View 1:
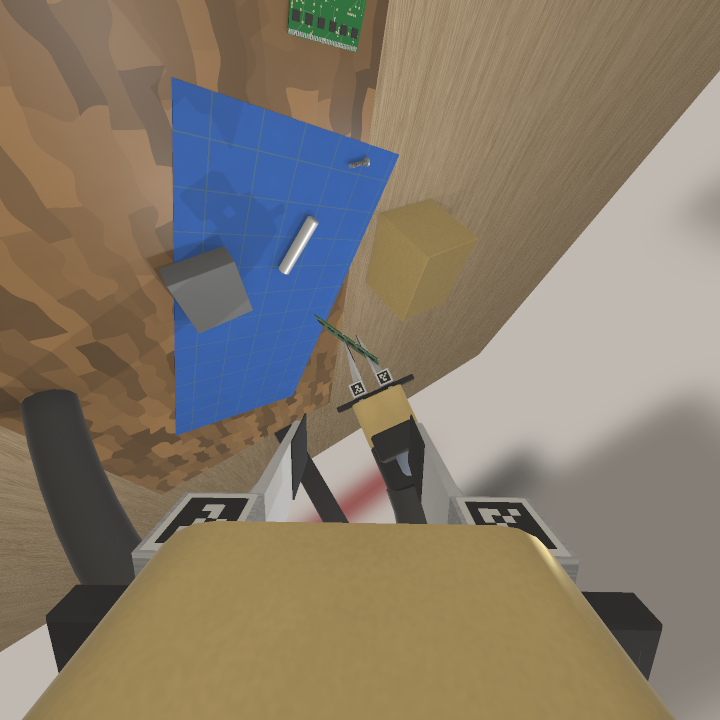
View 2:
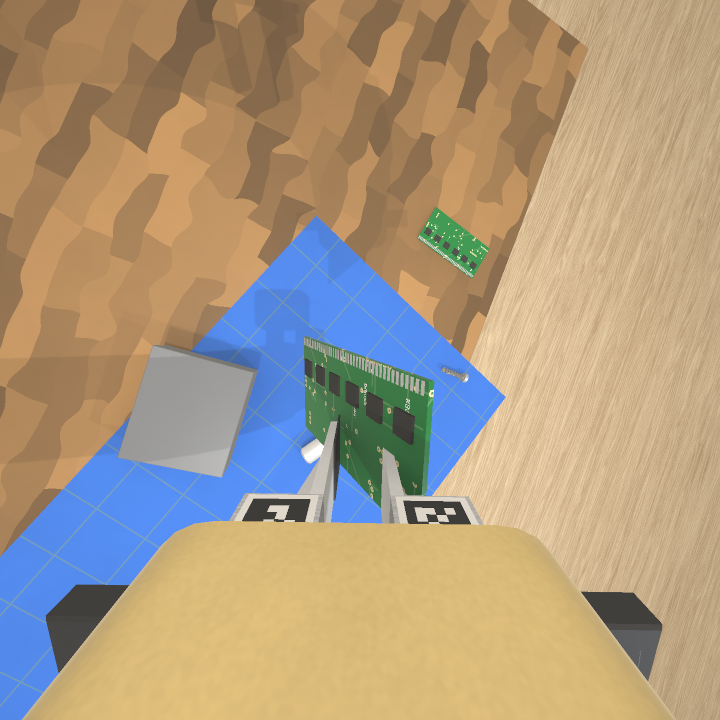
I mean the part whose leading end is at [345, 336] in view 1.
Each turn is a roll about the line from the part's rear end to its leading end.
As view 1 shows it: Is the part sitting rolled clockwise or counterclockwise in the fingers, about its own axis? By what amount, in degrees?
30 degrees counterclockwise

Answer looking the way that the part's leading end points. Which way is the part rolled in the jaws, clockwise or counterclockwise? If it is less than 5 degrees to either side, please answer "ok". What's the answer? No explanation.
Clockwise

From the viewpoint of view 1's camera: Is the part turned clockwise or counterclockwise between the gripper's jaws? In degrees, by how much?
30 degrees counterclockwise
